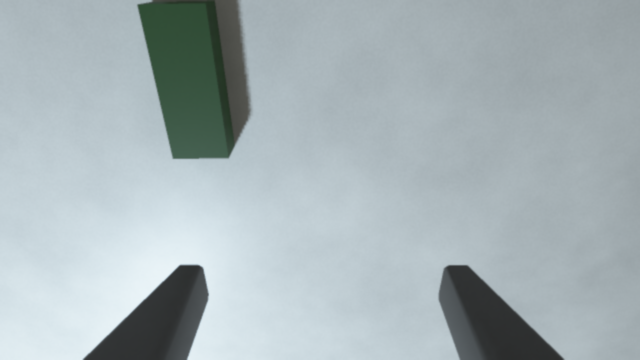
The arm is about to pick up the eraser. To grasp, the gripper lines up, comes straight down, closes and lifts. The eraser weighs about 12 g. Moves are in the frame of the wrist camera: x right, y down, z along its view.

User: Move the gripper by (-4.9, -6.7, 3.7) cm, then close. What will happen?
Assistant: It's held firmly, and lifts cleanly.

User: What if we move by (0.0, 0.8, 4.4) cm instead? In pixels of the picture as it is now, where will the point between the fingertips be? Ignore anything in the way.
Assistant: (322, 270)

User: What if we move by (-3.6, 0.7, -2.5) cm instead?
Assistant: (146, 350)
